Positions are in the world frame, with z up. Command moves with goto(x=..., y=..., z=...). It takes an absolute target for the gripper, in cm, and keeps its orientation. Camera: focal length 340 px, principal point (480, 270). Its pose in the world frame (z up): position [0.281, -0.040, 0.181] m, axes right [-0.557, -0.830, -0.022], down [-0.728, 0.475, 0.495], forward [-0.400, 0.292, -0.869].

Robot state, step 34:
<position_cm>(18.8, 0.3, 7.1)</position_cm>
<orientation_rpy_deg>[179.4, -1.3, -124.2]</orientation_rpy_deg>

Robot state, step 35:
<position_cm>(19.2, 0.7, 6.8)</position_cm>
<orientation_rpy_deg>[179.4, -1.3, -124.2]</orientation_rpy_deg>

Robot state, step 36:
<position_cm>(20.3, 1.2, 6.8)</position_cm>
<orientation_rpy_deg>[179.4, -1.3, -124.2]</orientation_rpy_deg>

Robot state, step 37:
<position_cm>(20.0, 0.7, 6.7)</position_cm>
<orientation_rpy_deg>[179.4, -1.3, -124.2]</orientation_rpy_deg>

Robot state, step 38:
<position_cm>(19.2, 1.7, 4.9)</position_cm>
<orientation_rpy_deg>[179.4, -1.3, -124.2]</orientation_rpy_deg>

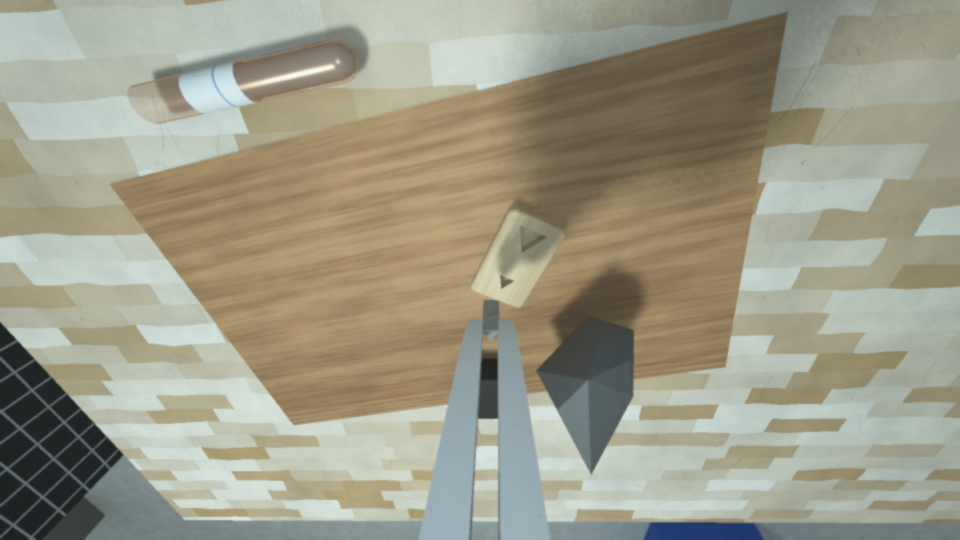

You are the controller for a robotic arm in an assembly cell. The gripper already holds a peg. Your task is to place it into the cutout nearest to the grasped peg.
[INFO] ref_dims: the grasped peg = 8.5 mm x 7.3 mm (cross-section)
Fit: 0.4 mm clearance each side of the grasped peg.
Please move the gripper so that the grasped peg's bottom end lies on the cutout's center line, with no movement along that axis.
goto(x=18.9, y=0.9, z=4.9)
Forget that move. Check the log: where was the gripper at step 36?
(20.3, 1.2, 6.8)
